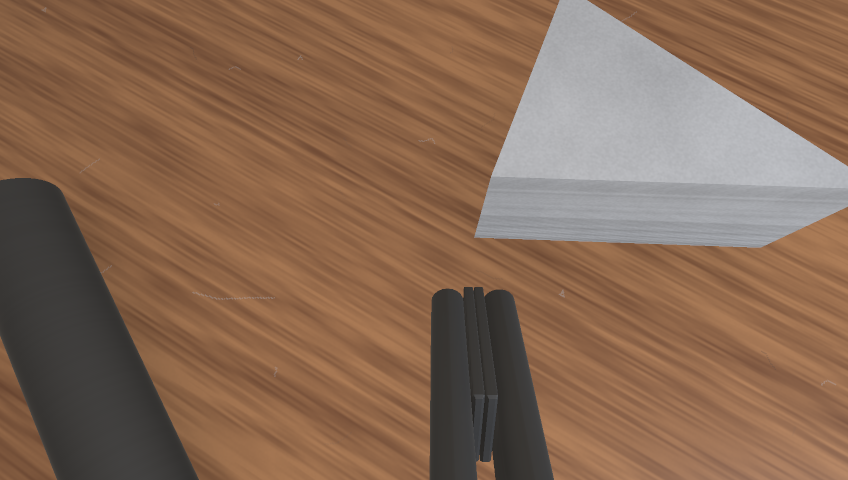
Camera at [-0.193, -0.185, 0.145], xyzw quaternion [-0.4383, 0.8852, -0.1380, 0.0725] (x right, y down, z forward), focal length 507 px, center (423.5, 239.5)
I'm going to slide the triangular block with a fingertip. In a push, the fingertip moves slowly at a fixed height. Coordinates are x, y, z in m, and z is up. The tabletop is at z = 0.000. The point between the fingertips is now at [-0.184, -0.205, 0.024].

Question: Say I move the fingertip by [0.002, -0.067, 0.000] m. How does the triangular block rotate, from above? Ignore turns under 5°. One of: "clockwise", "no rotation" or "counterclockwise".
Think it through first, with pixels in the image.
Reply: The push goes from [471, 316] to [666, 156].
In the image, it goes mostly right.
The center of mass is at [609, 154]. Projected to the push's height, it's at [613, 149].
The push's line passes below the center of mass.
Pushing right, below the center of mass, turns it counterclockwise.
Answer: counterclockwise

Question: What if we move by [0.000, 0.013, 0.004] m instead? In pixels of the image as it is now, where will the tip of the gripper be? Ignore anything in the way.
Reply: [427, 349]

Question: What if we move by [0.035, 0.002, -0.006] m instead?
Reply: [380, 220]

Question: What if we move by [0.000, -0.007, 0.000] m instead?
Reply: [492, 300]

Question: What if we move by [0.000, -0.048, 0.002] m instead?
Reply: [620, 199]
